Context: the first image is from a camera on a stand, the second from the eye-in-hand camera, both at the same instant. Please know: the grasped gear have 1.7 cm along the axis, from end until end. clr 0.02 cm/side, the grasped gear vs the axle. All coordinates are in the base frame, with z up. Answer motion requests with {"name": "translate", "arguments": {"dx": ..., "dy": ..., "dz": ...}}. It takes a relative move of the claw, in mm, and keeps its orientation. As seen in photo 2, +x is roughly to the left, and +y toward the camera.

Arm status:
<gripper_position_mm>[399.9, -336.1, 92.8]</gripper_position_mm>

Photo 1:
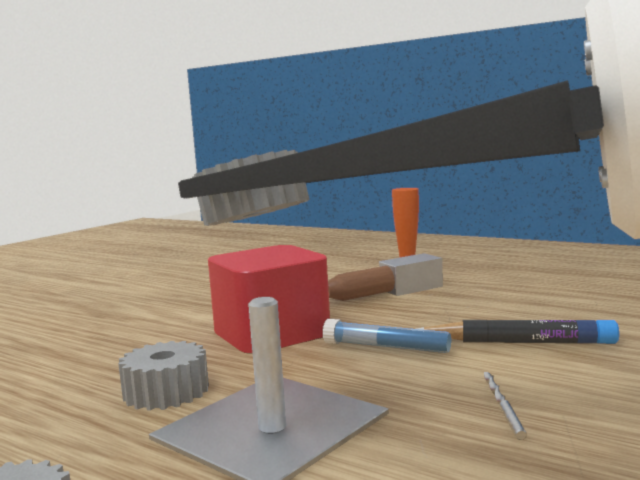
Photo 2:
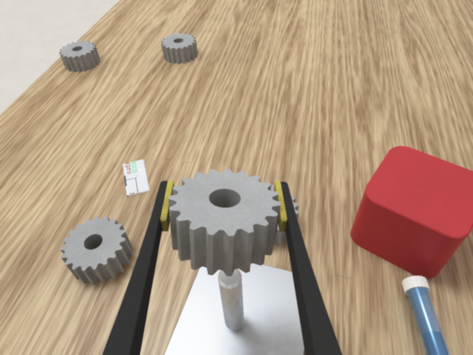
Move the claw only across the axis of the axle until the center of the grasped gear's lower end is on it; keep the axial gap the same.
{"name": "translate", "arguments": {"dx": -0.6, "dy": -0.8, "dz": 0.0}}
